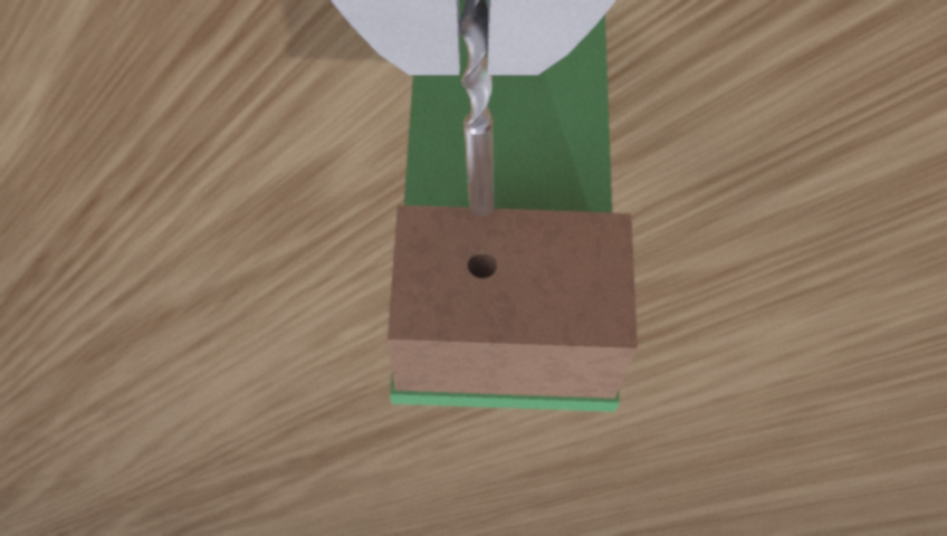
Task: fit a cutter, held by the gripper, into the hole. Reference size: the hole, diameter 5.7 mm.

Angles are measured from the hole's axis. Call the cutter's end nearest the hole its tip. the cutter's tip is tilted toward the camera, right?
yes

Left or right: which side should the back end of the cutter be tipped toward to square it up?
Right

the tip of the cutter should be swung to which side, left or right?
left

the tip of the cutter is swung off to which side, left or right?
right

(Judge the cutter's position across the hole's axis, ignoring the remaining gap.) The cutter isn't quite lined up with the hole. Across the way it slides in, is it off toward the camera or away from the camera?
away

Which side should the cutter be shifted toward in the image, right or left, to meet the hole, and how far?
Right, 1 mm

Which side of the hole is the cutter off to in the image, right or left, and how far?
Left, 1 mm
